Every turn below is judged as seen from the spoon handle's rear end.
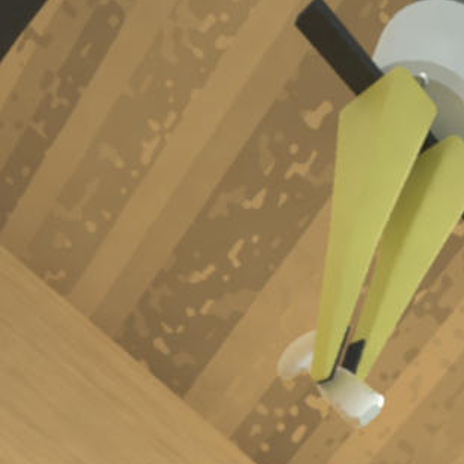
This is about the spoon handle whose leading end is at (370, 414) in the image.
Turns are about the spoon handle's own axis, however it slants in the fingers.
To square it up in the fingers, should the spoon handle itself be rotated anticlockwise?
No

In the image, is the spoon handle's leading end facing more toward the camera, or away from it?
Toward
